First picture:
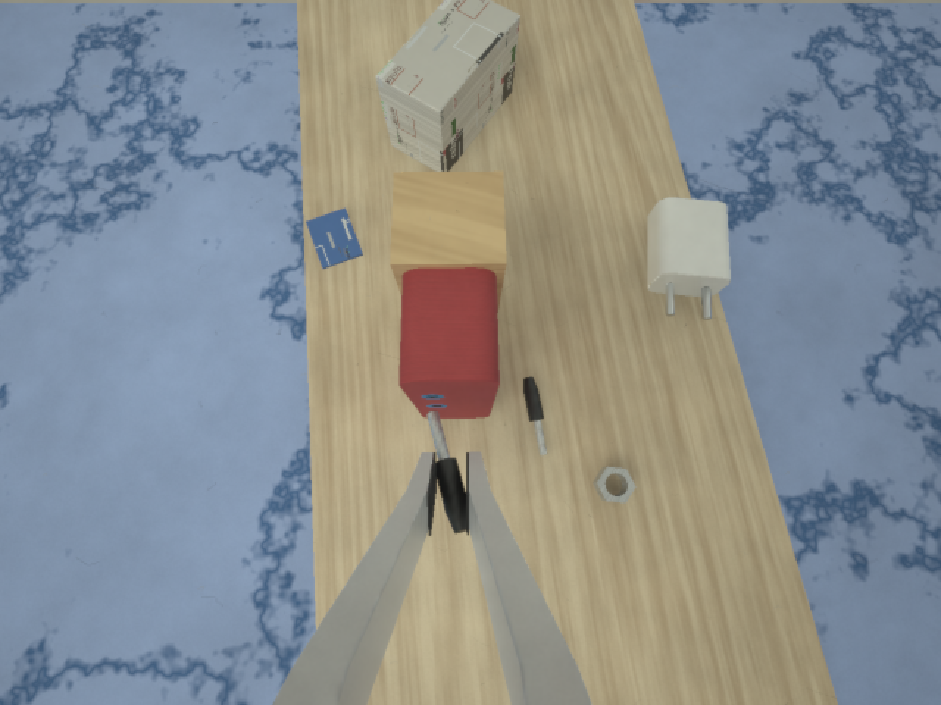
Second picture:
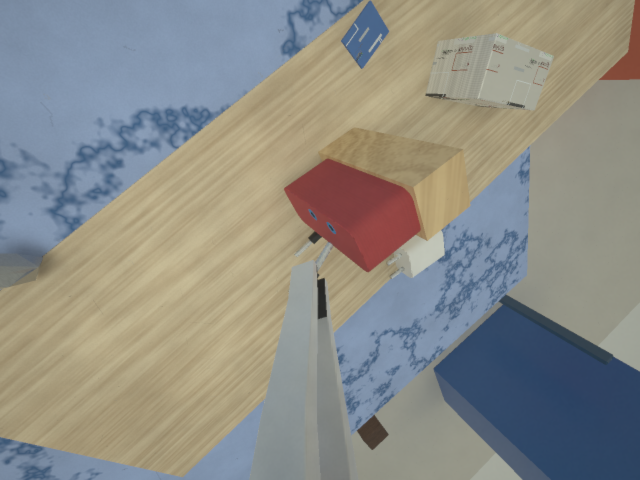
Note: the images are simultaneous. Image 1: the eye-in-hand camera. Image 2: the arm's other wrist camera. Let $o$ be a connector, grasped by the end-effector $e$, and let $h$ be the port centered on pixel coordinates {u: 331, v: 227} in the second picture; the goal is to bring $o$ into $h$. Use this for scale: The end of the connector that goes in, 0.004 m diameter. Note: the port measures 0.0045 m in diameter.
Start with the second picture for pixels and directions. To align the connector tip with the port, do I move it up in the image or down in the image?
up
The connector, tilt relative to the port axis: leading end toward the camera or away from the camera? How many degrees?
away, 1°
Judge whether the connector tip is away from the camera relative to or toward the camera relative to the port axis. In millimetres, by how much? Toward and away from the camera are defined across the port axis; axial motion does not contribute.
toward, 7.6 mm
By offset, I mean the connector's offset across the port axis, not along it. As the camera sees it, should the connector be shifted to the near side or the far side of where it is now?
the far side
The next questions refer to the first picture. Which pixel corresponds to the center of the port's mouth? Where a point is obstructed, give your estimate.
(432, 396)
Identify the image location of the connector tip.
(432, 412)
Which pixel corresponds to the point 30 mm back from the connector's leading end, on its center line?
(454, 498)
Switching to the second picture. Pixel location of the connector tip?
(331, 243)
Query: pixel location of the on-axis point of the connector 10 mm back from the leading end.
(321, 258)
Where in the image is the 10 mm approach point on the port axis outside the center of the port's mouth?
(317, 238)
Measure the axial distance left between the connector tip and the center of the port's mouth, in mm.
7.1 mm
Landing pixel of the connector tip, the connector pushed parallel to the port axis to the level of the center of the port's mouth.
(341, 235)
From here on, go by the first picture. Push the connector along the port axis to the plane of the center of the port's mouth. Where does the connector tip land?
(432, 391)
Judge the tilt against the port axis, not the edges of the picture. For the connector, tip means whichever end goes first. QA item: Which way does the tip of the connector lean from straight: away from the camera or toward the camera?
The tip leans 15° away from the camera.
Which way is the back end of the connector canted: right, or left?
It's canted right.
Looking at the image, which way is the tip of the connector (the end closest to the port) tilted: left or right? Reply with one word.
left
